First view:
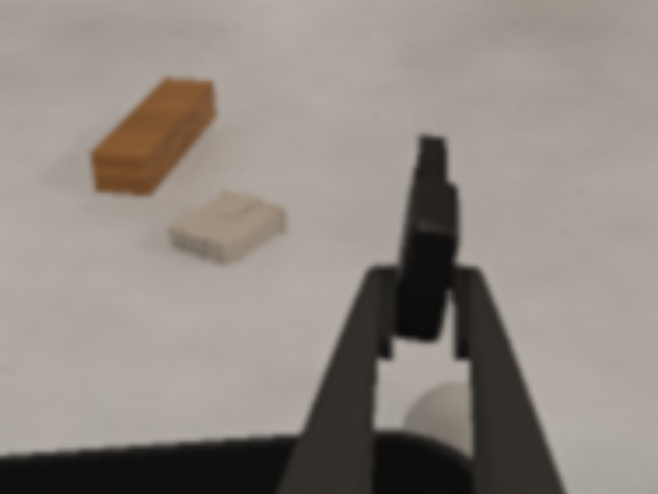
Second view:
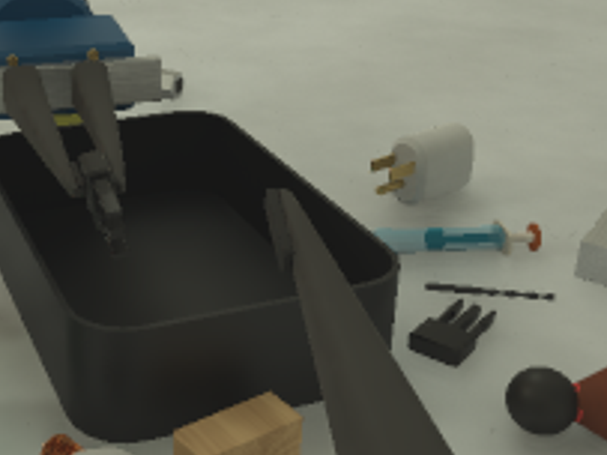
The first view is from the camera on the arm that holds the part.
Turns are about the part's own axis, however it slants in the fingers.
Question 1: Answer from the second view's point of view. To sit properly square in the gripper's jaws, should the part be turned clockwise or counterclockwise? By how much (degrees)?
clockwise, 9°
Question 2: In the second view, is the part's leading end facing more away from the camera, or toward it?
toward
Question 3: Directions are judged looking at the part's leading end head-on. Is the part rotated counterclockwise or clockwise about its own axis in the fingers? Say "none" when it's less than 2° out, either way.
counterclockwise
